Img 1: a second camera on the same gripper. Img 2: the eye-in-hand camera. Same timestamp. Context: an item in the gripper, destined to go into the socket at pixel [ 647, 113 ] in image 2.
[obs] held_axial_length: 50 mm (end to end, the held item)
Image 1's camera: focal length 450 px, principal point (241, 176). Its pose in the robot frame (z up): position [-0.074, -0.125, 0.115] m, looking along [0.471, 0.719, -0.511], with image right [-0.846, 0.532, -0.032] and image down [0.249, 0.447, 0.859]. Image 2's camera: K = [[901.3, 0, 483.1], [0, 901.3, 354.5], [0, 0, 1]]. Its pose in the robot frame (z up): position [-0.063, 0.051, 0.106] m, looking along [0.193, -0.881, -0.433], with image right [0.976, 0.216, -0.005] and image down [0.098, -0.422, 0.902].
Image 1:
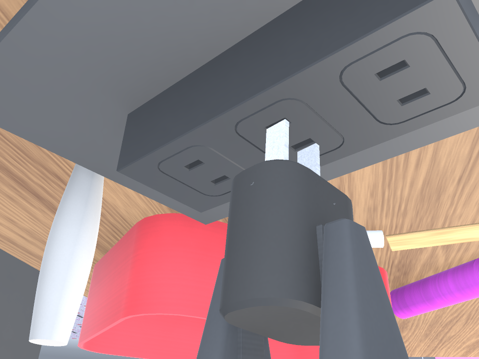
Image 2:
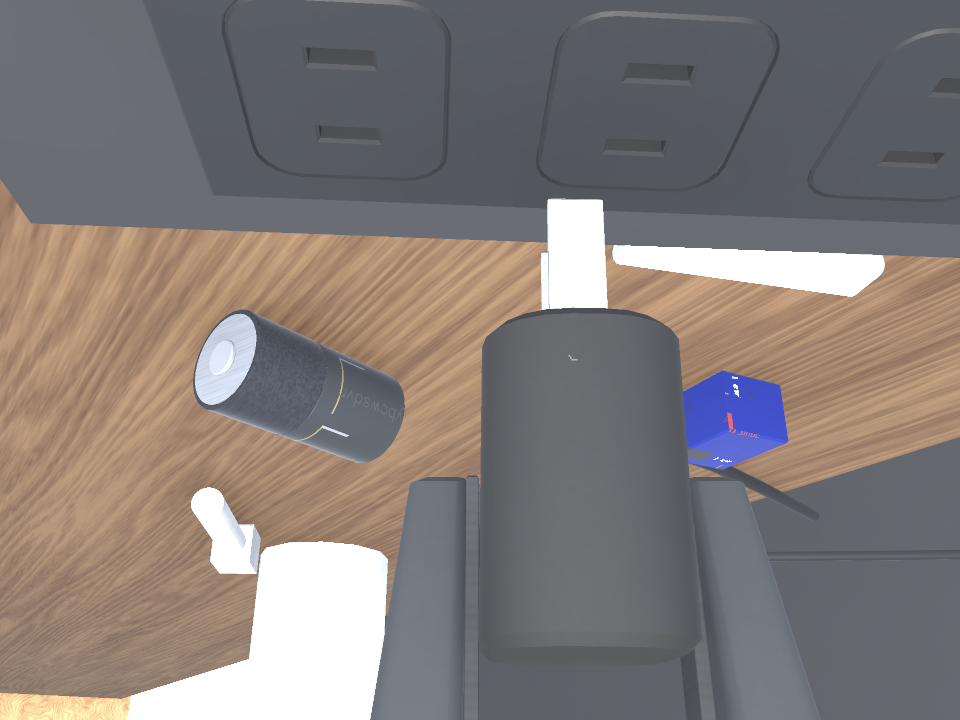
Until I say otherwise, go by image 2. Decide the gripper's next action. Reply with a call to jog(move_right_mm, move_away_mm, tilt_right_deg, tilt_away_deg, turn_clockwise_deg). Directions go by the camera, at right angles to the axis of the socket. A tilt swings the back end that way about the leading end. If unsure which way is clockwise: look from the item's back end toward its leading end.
jog(10.1, -8.1, 1, -3, 3)
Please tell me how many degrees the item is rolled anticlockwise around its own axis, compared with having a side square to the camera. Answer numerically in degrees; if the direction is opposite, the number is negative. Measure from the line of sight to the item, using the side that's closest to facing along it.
-5.9
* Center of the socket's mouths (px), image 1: (290, 135)
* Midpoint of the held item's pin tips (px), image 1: (293, 136)
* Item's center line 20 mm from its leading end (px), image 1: (292, 201)
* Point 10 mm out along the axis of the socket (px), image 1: (291, 163)
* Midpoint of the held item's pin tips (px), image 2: (569, 228)
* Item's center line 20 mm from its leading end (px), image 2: (574, 381)
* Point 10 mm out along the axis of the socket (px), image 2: (654, 183)
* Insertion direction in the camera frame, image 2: [0.00, -0.90, 0.43]
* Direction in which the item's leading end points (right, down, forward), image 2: [0.01, -0.93, 0.38]
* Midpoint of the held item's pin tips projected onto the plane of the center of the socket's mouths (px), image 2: (566, 163)
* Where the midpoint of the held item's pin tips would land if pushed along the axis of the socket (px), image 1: (292, 107)
